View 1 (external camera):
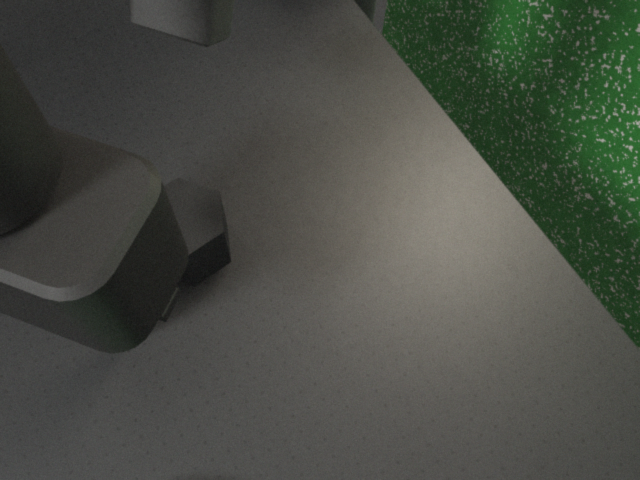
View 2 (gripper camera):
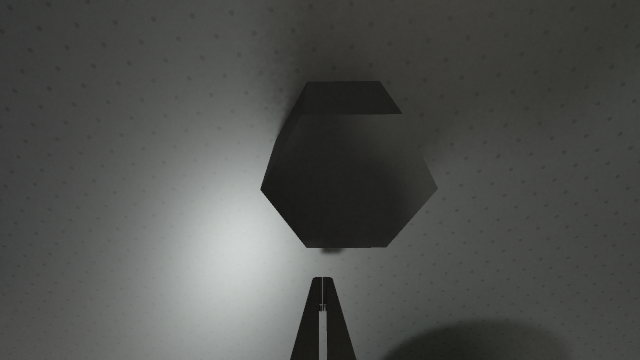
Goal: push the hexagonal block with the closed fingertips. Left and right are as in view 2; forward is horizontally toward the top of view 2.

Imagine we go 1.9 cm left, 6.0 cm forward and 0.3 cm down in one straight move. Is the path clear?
No.
